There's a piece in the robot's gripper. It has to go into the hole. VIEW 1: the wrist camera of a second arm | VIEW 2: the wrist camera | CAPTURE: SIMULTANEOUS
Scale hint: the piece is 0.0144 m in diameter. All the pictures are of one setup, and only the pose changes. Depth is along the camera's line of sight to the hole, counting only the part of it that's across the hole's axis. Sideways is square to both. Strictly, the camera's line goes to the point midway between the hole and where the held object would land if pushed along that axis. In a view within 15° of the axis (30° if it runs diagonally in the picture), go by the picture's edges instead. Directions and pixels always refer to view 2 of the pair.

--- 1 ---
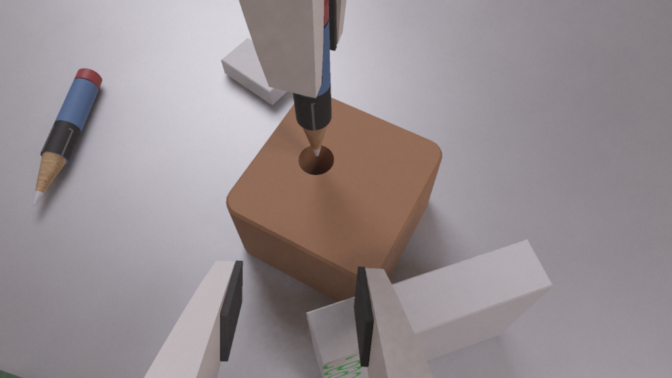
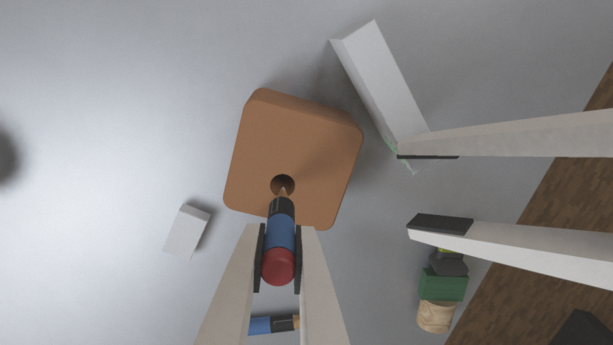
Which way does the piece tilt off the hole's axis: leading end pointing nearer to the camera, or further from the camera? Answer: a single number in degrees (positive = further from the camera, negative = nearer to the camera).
0
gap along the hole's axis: 5.0 mm

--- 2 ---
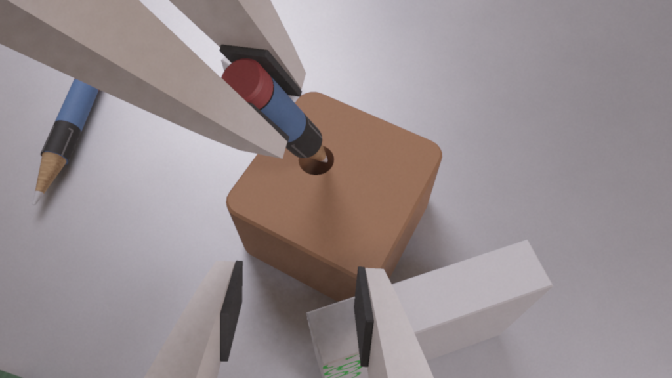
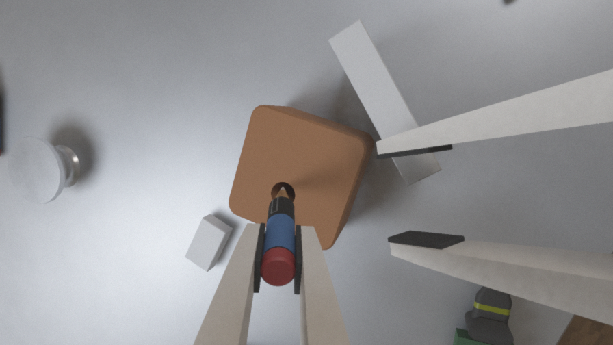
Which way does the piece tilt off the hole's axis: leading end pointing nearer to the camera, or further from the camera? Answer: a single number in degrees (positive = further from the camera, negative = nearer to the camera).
9
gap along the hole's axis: 1.5 mm

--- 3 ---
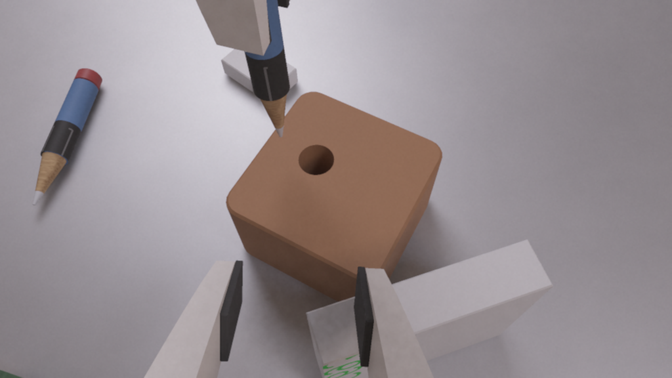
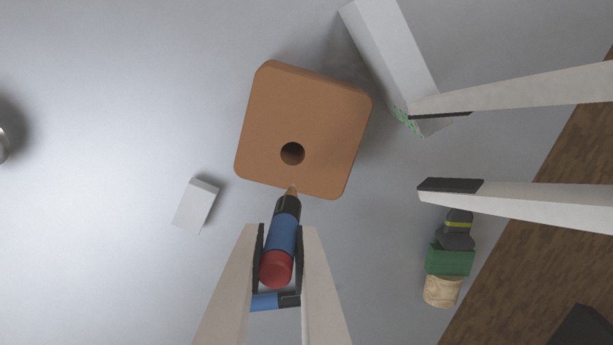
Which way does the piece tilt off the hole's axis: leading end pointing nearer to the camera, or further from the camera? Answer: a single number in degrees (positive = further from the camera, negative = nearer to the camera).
-3
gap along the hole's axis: 14.6 mm

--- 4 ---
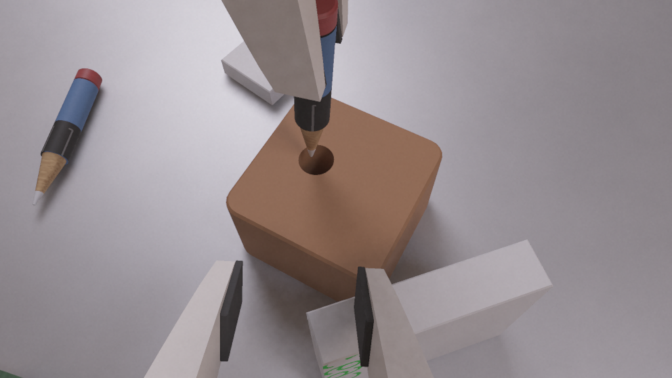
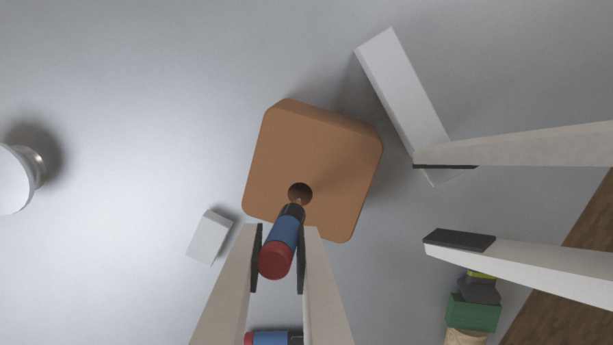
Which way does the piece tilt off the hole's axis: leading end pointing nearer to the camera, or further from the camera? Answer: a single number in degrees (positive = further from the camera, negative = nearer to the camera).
3
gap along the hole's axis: 2.5 mm

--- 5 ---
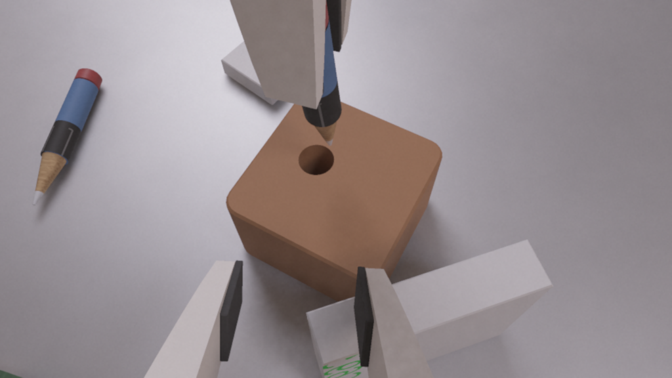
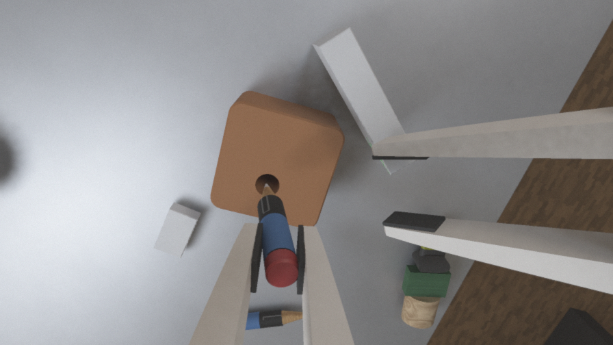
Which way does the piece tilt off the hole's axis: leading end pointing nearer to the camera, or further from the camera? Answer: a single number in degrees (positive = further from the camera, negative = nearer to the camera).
-1
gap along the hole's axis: 15.6 mm
